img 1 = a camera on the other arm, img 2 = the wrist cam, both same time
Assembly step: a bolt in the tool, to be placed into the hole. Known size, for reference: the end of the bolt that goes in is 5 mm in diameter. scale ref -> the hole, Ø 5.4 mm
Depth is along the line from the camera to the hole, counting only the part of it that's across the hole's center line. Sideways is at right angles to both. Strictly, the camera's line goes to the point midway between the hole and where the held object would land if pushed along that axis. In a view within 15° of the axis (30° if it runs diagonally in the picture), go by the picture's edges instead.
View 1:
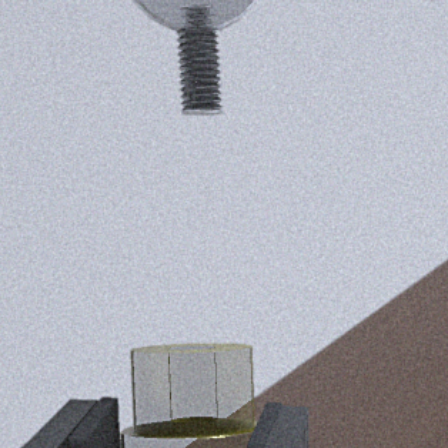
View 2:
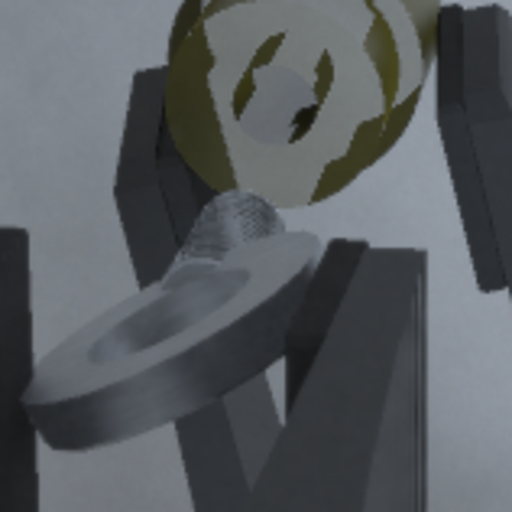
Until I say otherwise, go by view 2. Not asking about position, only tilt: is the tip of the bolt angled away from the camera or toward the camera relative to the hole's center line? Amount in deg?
toward, 1 degree
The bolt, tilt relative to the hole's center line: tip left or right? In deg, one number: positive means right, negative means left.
1
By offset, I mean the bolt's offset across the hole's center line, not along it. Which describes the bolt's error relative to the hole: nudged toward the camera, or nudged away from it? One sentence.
It's nudged toward the camera.
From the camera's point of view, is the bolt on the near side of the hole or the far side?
The near side.
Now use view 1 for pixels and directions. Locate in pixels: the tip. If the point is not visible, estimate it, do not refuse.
(202, 114)
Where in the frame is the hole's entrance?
(191, 347)
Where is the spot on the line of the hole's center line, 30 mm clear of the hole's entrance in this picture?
(181, 89)
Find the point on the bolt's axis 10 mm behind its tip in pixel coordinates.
(197, 26)
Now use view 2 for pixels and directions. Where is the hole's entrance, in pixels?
(274, 105)
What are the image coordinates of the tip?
(243, 229)
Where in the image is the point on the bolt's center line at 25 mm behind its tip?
(154, 392)
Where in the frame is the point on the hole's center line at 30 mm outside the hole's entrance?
(196, 254)
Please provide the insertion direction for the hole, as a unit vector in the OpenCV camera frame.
[-0.07, -0.30, 0.95]
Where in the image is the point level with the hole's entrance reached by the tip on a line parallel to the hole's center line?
(307, 97)
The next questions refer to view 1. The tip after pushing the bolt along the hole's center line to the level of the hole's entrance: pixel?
(210, 347)
